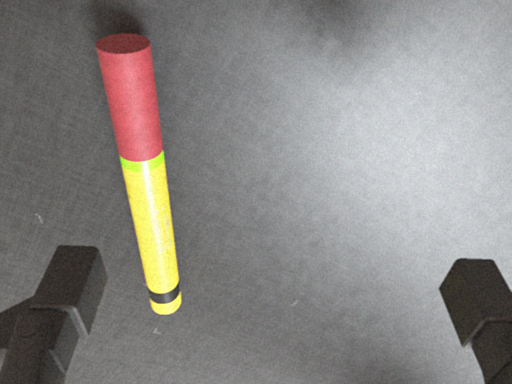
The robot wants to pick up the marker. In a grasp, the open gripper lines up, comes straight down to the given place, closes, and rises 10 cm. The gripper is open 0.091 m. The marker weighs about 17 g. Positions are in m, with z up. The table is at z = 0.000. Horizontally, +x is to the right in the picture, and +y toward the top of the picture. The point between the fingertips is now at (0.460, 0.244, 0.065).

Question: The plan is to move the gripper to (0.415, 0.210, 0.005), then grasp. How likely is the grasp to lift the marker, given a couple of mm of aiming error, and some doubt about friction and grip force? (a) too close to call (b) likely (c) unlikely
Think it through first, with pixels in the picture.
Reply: Open fingertips: (57, 202) and (268, 210)
Their height above the table: 0.005 m
Way in: clear.
The fingers overlap it by 0.011 m from their tips.
Width at the pads: 0.015 m
Once gripped, the pads press on it head-on.
Weight: about 17 g
Center of mass: (150, 206), 0.003 m horizontally from the middle of where it's gripped
The pads can hold that.
Answer: b

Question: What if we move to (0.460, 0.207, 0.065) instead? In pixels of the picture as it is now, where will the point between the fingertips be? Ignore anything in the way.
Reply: (273, 339)

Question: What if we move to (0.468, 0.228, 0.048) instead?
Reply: (296, 256)

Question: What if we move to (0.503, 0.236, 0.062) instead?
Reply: (425, 280)
